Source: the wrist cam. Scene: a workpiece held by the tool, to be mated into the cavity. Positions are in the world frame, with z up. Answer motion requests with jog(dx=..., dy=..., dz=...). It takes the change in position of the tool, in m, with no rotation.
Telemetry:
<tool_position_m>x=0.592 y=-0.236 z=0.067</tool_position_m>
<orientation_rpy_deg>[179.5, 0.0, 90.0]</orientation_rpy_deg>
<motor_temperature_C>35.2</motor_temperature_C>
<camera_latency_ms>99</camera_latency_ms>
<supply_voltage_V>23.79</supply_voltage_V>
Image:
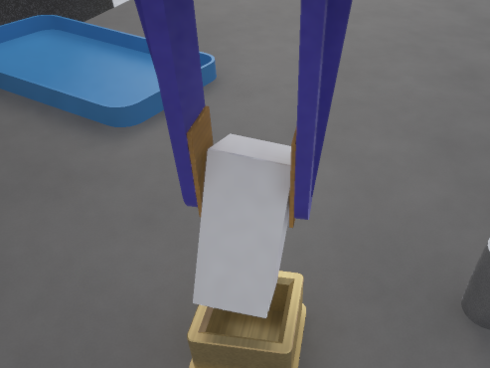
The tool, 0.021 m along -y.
jog(dx=0.000, dy=-0.021, dz=0.000)
